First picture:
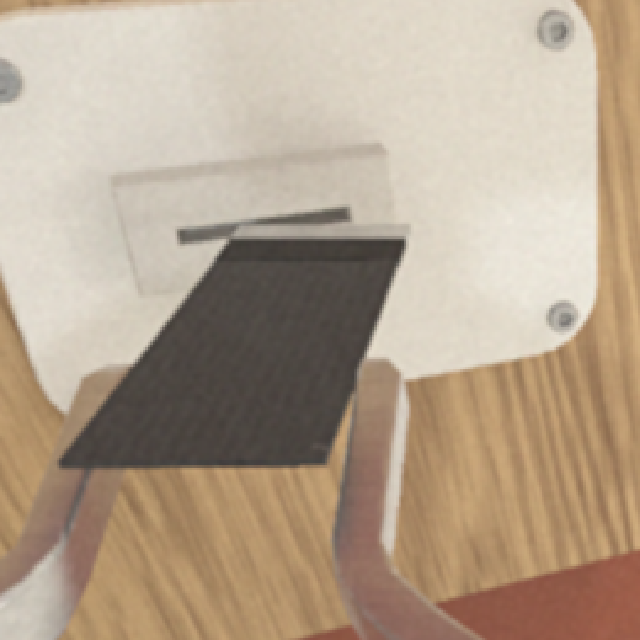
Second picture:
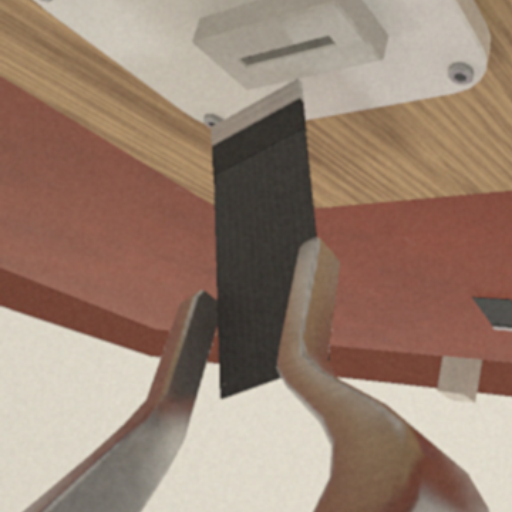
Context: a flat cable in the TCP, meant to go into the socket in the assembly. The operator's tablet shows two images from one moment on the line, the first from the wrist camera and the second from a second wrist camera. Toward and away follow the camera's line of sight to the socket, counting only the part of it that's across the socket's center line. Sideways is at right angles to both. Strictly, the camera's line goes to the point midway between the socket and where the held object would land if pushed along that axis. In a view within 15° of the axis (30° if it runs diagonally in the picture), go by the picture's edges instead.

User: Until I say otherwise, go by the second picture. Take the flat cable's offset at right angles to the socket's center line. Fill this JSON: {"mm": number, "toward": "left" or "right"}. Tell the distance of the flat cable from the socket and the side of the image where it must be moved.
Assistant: {"mm": 2.2, "toward": "right"}

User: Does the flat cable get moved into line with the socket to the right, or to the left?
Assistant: right

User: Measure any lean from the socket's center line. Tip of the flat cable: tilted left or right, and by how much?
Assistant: Left by 14°

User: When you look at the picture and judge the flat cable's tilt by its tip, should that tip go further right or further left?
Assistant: The tip should go further right.

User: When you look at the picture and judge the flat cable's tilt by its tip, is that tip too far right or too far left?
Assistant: The tip is too far left.

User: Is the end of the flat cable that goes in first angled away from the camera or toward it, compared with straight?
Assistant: away

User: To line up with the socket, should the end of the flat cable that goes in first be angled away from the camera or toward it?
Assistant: toward

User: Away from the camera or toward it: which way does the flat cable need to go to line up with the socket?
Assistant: toward
